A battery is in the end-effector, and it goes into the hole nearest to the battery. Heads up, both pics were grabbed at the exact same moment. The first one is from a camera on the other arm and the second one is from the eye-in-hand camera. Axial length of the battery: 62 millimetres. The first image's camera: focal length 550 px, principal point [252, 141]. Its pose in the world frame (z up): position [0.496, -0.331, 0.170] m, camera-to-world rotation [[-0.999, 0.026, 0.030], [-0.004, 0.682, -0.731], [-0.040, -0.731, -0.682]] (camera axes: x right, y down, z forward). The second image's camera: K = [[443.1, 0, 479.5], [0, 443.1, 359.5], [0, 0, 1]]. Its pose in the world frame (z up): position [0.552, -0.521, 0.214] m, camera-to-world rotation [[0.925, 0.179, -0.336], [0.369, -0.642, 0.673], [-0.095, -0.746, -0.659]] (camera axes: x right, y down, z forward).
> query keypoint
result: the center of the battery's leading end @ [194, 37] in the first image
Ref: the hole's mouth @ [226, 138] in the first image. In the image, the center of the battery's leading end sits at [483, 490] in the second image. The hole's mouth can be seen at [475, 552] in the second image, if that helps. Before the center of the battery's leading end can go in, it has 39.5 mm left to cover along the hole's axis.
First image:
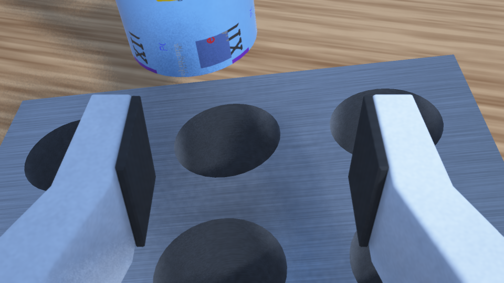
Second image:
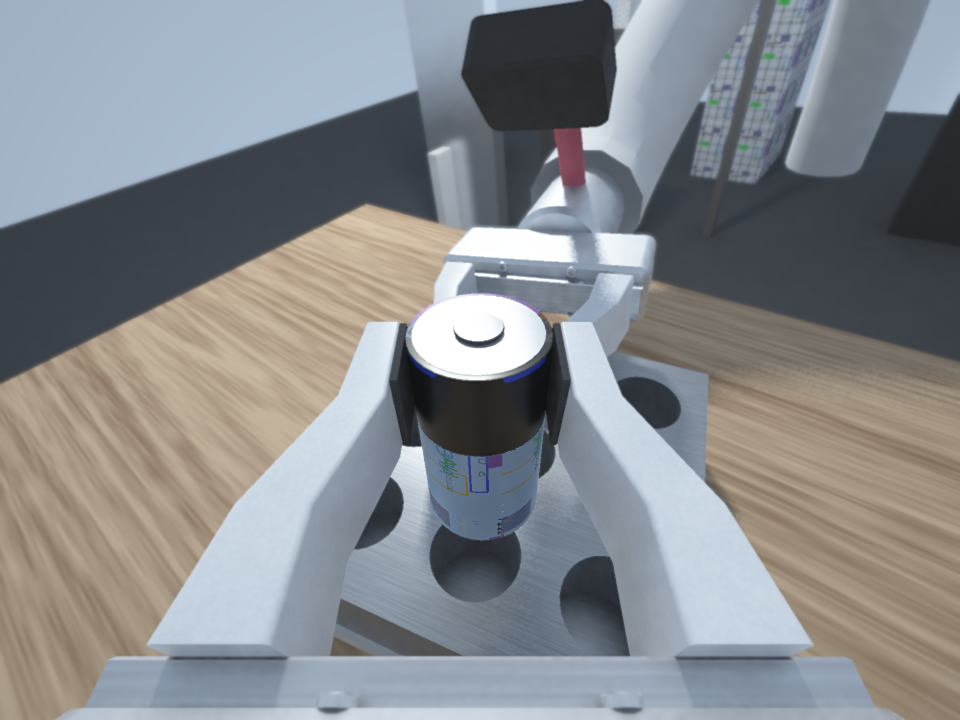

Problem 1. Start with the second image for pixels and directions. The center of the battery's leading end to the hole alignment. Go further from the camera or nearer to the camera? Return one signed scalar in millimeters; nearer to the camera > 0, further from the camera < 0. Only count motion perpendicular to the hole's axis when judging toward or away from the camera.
2.4

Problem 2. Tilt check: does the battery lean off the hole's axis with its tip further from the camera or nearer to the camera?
Nearer

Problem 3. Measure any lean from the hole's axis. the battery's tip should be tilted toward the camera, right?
no
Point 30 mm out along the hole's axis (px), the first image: [209, 59]
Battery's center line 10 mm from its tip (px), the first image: [187, 4]
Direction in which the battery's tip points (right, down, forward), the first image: [0.10, 0.69, 0.72]
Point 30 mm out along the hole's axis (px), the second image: [474, 512]
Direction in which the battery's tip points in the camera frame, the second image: [0.02, 0.77, 0.64]
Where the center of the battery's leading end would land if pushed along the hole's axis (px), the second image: [483, 546]
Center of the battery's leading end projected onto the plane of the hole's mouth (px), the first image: [220, 146]
